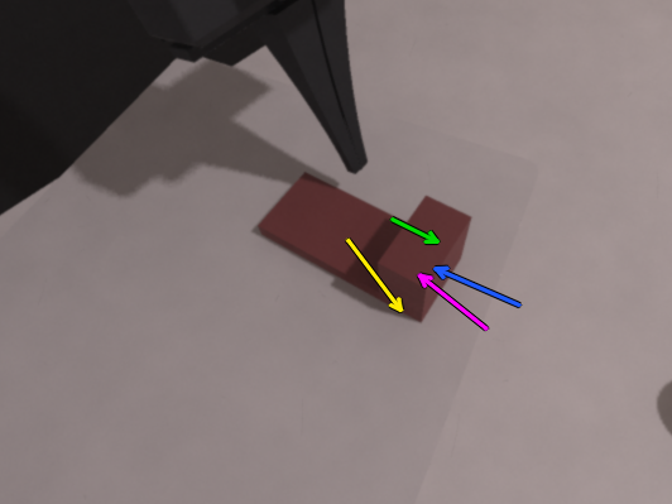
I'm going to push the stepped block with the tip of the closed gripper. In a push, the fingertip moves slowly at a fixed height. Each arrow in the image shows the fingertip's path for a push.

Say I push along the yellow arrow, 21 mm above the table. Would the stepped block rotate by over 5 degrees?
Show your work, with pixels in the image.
The push goes from [348, 240] to [400, 310].
In the image, it goes mostly down.
The center of mass is at [386, 247].
The push's line passes left of the center of mass.
Pushing down, left of the center of mass, turns it counterclockwise.
Answer: Yes
